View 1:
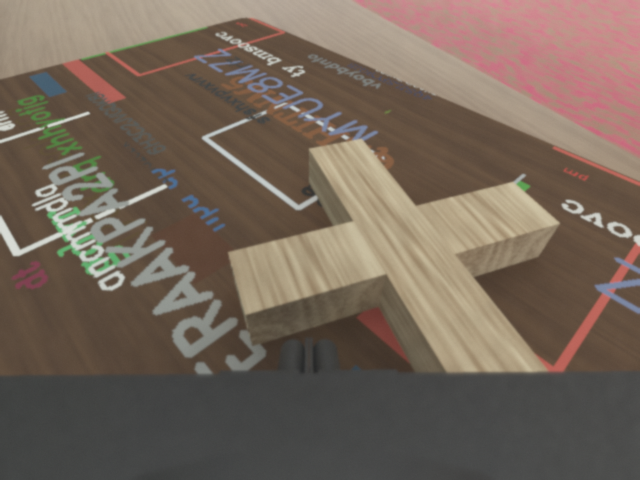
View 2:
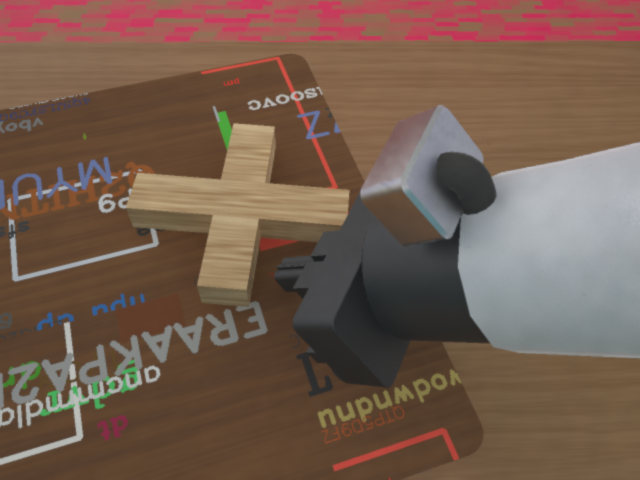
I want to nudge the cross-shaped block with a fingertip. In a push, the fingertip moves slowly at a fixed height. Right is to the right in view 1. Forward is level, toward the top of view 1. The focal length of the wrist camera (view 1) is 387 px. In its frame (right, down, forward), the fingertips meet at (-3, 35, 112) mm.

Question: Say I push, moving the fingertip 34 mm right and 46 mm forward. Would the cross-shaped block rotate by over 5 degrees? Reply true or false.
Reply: false

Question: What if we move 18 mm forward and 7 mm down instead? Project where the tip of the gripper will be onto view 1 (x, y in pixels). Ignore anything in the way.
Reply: (309, 320)
